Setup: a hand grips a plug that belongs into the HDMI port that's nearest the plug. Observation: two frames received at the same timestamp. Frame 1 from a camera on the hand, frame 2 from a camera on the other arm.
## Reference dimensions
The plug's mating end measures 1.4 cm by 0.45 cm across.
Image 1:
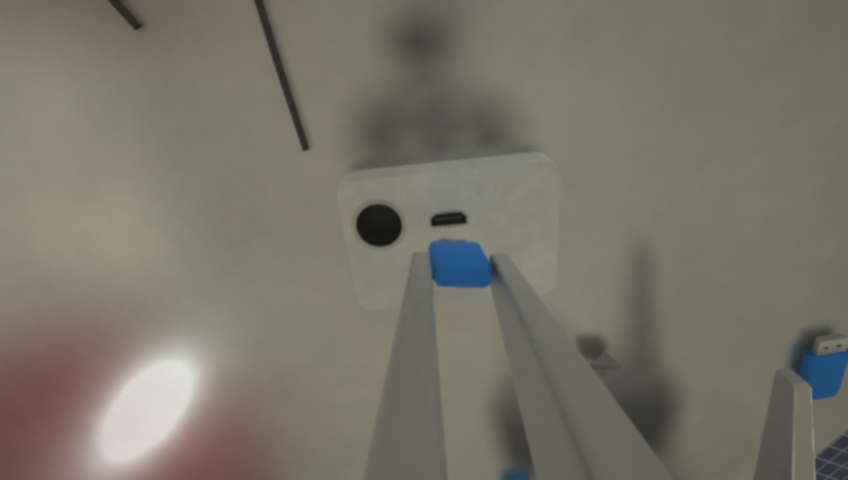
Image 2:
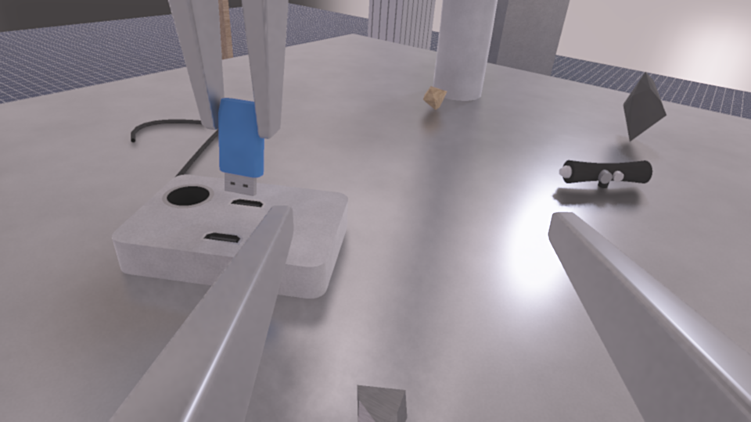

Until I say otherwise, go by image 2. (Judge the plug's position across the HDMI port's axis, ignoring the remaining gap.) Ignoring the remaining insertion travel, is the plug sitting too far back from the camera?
No.
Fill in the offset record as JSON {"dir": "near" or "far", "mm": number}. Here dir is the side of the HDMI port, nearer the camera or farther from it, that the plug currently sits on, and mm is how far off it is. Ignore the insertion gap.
{"dir": "near", "mm": 6.6}
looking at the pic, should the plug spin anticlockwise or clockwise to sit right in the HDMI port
anticlockwise
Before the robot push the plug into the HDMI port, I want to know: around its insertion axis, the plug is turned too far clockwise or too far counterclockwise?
Too far clockwise
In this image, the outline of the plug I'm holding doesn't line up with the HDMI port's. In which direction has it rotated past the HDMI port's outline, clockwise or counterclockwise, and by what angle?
Clockwise, 7.3°.
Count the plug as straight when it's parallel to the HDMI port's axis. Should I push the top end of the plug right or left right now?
Left
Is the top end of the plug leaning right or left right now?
Right
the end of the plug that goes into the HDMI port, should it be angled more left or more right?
right
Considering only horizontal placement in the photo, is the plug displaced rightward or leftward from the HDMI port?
It's displaced leftward.
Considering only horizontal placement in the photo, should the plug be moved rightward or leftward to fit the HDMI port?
It should be moved rightward.
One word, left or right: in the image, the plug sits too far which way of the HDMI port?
left
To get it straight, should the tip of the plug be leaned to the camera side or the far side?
Lean it 8.6° to the far side.
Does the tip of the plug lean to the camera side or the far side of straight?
It leans to the camera side, by 8.6°.
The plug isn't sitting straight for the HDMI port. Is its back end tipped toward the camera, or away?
Away
